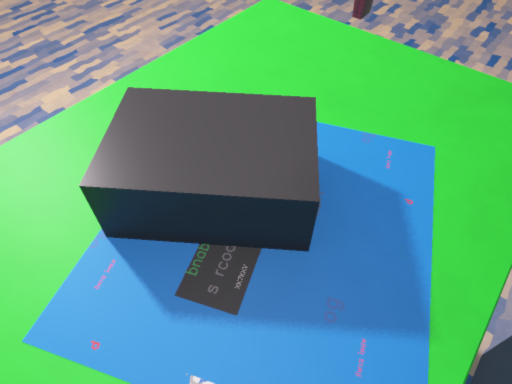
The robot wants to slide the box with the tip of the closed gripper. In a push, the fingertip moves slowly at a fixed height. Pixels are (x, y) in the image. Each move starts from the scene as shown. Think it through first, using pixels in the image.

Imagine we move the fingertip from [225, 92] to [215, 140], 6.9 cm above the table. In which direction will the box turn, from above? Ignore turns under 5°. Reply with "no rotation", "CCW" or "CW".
Center of mass: [213, 165]
Looking along the push, its line passes 0.3 cm left of the center of mass.
That leaves almost no lever to turn it.
Answer: no rotation

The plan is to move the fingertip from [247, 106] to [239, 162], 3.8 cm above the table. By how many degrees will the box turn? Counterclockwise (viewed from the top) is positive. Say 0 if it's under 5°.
Center of mass: [213, 165]
Looking along the push, its line passes 2.7 cm left of the center of mass.
Pushing on the left turns it clockwise.
Answer: -23

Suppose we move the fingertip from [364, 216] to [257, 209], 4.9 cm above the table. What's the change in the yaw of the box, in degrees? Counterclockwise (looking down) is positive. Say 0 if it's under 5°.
Center of mass: [213, 165]
Looking along the push, its line passes 6.2 cm left of the center of mass.
Pushing on the left turns it clockwise.
Answer: -16

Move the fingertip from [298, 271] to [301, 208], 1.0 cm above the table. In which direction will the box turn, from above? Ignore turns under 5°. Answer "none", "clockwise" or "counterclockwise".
Center of mass: [213, 165]
Looking along the push, its line passes 9.9 cm right of the center of mass.
Pushing on the right turns it counterclockwise.
Answer: counterclockwise

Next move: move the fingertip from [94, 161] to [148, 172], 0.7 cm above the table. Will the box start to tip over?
Center of mass: [213, 165]
The push is 0.7 cm up, and the edge of the base is 11.2 cm past the center of mass.
Tipping takes table friction over about 16.0, and most tables have less.
Answer: No.

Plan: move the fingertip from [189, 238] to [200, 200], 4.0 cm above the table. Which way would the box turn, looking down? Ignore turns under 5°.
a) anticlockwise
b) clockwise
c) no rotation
Center of mass: [213, 165]
Looking along the push, its line passes 0.4 cm left of the center of mass.
That leaves almost no lever to turn it.
Answer: c
